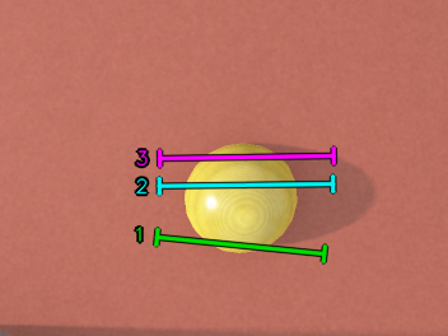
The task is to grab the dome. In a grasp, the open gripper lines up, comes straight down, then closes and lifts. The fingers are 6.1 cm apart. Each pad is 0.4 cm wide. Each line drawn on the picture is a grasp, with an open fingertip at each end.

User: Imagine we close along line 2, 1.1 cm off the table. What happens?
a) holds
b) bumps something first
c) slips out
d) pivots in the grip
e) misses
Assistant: c
